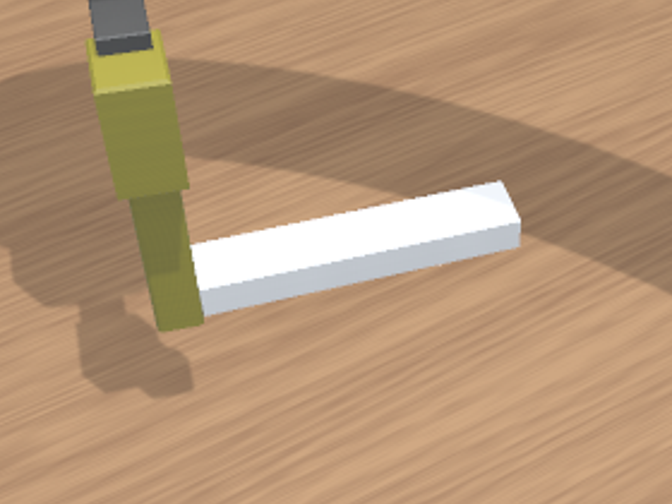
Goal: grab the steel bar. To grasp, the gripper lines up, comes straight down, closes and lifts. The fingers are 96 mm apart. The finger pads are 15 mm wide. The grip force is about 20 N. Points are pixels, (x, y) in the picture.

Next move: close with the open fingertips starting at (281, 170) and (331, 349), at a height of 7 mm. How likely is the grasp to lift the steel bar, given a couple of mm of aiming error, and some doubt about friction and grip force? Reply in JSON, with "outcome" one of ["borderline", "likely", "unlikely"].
{"outcome": "likely"}
